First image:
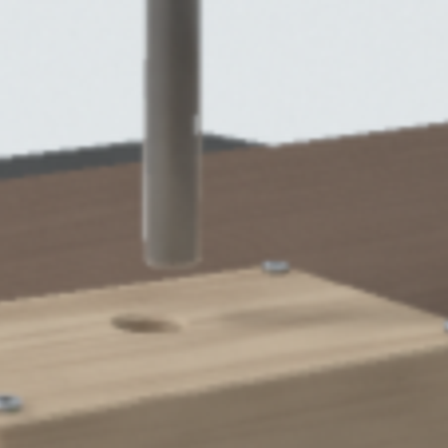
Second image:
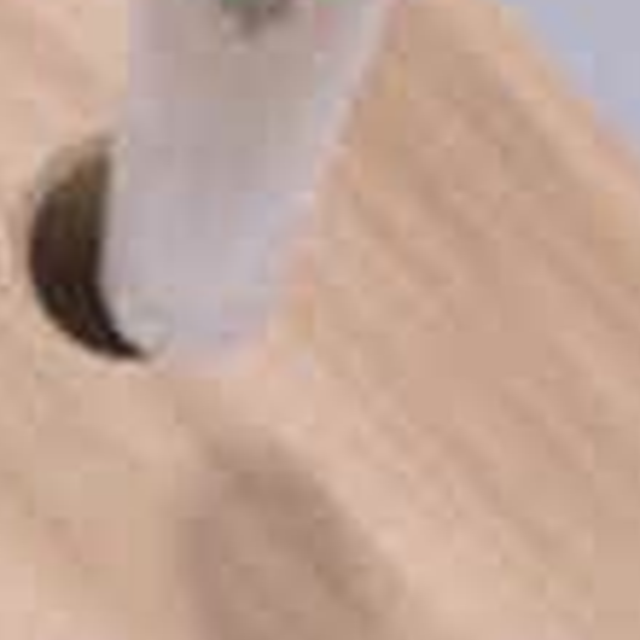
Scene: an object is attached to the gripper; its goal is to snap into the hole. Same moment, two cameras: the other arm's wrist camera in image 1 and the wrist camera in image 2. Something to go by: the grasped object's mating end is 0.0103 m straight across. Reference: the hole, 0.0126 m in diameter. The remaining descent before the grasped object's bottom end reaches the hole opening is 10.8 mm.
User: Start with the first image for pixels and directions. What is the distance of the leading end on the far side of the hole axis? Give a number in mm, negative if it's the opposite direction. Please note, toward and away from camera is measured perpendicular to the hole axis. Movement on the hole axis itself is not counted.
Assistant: +2
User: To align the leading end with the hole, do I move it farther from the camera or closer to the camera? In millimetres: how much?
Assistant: closer, 2 mm
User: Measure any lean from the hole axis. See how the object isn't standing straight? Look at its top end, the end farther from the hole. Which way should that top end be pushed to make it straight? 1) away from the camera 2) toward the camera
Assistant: 1
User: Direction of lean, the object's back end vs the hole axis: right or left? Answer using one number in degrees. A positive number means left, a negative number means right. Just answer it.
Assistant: +2
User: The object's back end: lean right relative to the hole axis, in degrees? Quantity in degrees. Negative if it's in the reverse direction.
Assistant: -2
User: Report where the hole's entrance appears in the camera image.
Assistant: (151, 323)
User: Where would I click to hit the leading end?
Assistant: (172, 262)
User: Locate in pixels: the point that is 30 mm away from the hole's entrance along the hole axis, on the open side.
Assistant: (156, 158)
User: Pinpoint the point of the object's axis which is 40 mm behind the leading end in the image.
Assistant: (172, 39)
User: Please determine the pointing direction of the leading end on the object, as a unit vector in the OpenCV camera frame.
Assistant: [0.02, 0.95, 0.32]
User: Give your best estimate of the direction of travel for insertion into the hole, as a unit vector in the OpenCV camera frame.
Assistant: [-0.02, 0.96, 0.27]
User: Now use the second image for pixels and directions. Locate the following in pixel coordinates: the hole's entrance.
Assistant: (133, 253)
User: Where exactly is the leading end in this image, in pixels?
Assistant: (193, 277)
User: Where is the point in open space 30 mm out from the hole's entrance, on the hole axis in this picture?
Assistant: (182, 155)
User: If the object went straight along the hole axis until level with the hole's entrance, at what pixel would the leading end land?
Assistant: (174, 307)
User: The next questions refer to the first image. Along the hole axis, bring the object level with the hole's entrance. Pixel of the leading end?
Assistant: (170, 320)
